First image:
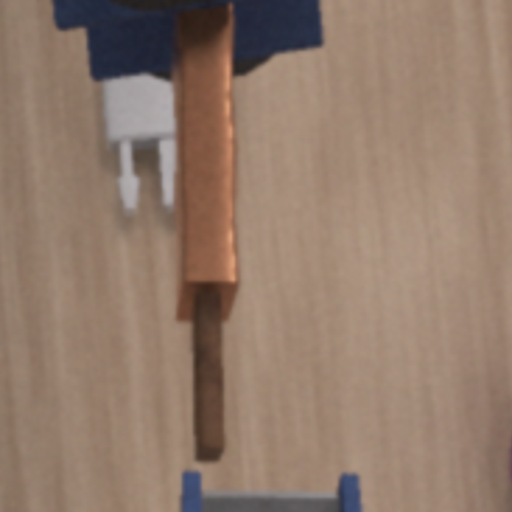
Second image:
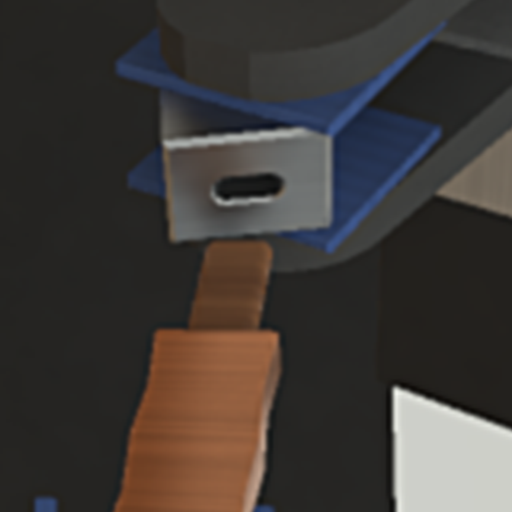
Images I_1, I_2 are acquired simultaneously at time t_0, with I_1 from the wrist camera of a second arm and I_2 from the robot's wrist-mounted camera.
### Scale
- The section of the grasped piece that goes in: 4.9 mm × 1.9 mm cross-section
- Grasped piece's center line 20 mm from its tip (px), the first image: x=204, y=186
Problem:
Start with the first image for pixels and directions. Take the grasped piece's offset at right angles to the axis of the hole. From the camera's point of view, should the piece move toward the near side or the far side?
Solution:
Toward the near side.
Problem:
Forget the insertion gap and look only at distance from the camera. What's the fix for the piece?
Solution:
Move it toward the camera.
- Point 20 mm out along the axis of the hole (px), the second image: x=267, y=368
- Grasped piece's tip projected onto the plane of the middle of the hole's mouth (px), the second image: x=237, y=230
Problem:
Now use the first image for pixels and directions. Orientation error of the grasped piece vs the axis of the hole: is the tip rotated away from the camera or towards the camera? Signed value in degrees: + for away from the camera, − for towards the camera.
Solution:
-11
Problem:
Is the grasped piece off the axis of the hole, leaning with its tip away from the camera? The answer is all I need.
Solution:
No
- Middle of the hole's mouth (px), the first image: x=262, y=492
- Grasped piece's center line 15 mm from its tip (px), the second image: x=210, y=390
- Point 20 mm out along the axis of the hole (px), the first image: x=266, y=202
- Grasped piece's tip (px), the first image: x=209, y=455
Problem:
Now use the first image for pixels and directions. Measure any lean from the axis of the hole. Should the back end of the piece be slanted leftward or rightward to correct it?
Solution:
It should be slanted rightward.
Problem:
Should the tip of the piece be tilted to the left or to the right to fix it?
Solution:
The tip should be tilted to the left.
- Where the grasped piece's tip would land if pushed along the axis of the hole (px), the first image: x=208, y=491
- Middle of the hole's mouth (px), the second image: x=248, y=188
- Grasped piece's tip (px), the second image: x=239, y=250
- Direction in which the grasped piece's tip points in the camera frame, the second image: [0.22, -0.75, 0.63]
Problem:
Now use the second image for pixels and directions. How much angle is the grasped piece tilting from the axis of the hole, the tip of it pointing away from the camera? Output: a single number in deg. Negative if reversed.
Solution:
-1
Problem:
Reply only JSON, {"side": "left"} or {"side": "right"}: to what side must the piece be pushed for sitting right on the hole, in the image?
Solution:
{"side": "right"}
